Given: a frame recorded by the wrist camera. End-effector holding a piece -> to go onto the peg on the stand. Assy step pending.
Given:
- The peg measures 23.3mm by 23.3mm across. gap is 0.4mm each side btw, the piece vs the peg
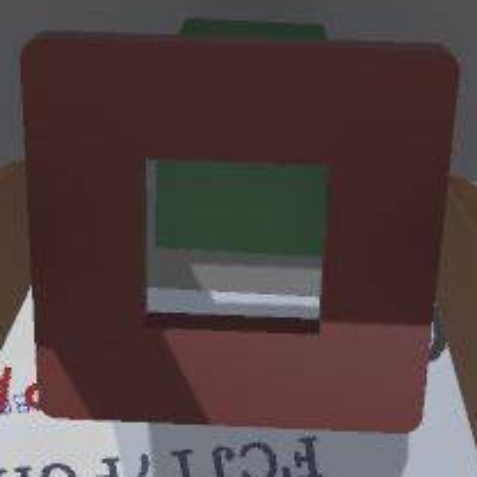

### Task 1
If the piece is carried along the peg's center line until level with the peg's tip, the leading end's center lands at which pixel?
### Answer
x=235, y=231
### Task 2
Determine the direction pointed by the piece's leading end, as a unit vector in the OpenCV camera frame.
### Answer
[0.04, -0.40, 0.92]
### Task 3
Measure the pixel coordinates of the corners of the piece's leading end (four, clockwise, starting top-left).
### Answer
x=27, y=29, x=456, y=43, x=416, y=416, x=45, y=400
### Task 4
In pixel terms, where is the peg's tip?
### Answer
x=242, y=172
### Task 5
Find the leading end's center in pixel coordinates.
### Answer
x=235, y=235
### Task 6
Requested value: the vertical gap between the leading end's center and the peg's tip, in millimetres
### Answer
1 mm
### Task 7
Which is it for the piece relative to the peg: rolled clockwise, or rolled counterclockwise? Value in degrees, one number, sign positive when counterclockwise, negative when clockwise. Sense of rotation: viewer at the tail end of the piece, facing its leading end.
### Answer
1
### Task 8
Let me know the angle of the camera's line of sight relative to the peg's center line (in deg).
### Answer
19°
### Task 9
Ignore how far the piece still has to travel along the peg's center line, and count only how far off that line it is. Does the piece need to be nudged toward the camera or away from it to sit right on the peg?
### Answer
Toward it
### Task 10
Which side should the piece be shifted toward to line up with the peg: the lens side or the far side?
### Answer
the lens side
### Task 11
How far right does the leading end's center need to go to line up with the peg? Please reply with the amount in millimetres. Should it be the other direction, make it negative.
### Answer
0
